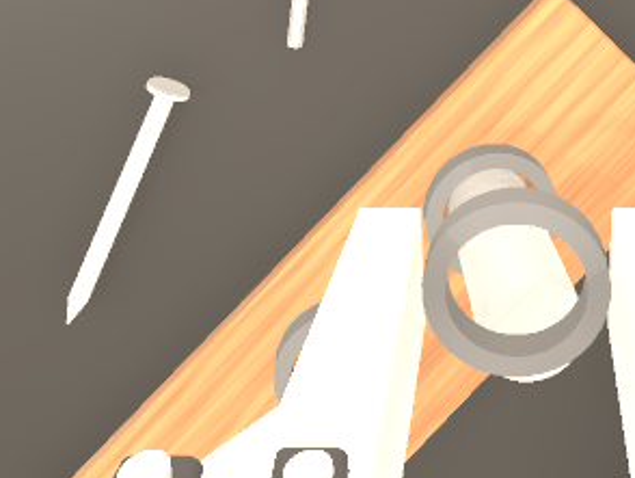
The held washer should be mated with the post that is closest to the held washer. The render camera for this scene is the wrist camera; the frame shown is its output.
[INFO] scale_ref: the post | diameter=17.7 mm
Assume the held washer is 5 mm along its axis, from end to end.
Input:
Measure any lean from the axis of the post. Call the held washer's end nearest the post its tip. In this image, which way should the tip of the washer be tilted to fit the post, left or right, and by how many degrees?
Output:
Left, 10.9 degrees
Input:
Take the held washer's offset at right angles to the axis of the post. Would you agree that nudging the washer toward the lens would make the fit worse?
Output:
Yes
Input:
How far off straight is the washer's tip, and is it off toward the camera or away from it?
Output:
4.2°, away from the camera
